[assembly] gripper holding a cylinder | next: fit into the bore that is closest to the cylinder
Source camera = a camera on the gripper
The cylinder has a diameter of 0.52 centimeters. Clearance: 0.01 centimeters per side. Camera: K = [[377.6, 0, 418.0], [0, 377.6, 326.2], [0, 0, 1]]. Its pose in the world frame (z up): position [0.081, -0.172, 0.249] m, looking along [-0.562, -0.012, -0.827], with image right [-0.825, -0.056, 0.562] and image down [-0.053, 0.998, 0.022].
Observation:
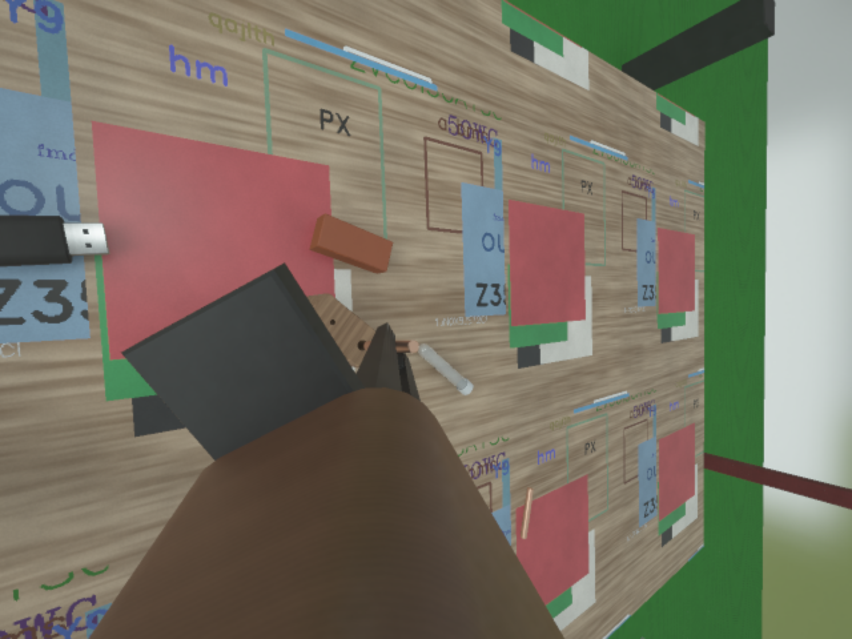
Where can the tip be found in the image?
(368, 346)
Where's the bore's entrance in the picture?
(362, 345)
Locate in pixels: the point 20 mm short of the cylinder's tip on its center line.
(389, 346)
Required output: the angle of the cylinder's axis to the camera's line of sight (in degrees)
27
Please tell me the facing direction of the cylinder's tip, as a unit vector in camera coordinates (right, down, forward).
[-0.56, 0.04, 0.83]
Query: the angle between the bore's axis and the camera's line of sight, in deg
26
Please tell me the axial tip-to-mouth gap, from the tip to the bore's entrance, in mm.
7
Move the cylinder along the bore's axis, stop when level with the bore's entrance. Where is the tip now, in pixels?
(362, 345)
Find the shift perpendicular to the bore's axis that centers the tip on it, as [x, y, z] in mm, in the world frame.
[0.0, 0.0, 0.0]
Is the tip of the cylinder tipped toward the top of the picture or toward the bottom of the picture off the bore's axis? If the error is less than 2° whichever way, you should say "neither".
down
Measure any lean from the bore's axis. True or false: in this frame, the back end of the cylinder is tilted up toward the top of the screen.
True
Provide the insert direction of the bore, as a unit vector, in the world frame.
[0.00, 0.00, -1.00]
